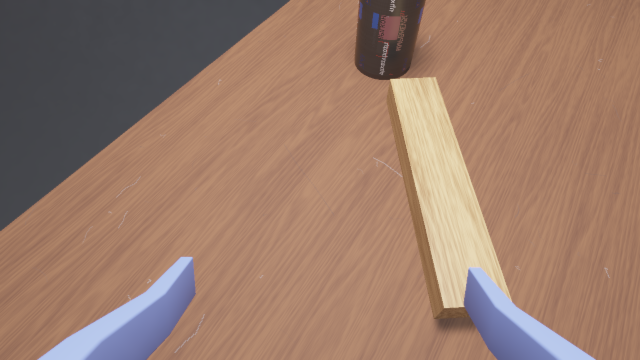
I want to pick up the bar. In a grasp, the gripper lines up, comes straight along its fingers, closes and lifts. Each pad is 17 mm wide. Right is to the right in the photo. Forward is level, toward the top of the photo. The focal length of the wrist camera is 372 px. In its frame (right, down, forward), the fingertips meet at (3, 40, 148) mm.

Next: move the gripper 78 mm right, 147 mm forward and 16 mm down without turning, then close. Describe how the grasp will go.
The fingers miss it, and close on air.

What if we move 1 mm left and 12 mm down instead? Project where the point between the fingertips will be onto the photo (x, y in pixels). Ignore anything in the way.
(326, 290)

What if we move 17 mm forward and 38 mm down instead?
(327, 272)

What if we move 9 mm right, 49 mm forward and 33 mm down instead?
(343, 213)

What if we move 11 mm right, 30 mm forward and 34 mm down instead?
(347, 246)
